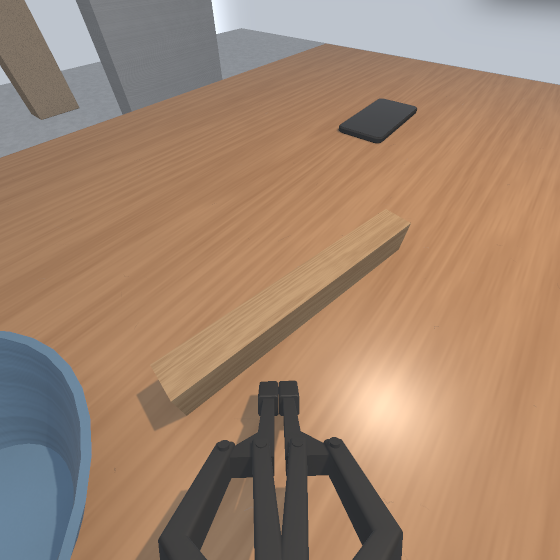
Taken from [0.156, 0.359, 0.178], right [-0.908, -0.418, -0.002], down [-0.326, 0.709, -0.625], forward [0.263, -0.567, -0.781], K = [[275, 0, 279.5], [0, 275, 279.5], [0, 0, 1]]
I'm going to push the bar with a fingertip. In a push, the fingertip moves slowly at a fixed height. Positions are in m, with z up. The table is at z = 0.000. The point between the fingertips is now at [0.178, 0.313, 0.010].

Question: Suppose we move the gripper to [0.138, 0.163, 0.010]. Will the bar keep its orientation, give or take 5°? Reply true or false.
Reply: true
